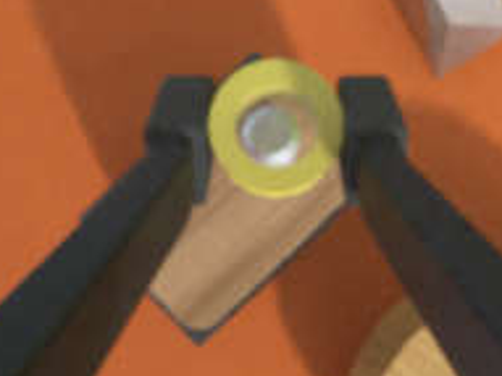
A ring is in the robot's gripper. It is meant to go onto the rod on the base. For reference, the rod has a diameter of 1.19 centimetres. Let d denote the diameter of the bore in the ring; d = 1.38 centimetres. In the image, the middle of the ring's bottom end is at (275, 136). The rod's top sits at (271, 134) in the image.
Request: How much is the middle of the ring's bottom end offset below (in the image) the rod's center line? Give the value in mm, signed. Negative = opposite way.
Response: +2
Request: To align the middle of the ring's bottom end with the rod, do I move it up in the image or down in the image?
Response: Up
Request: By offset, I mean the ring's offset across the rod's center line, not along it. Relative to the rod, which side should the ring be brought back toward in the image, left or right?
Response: Left
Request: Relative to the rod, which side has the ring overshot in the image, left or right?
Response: Right
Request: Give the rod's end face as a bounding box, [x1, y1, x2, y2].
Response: [251, 114, 291, 154]
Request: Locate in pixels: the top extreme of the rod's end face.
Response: (271, 114)
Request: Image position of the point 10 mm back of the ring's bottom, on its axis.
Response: (276, 128)
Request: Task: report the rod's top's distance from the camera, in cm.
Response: 14.6 cm
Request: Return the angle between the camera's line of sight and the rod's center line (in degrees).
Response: 6°
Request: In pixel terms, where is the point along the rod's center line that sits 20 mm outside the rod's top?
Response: (270, 122)
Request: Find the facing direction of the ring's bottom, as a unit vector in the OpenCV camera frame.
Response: [-0.01, 0.27, 0.96]
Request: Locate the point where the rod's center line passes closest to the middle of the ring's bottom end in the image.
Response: (270, 127)
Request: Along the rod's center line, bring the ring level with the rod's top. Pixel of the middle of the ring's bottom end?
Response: (275, 142)
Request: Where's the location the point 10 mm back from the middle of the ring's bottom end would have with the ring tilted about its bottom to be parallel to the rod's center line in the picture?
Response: (275, 130)
